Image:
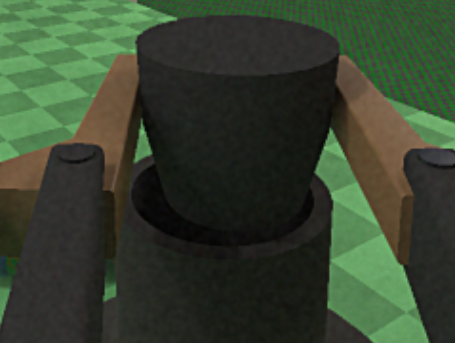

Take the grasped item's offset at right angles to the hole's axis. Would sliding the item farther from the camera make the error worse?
No
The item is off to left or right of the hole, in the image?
Right
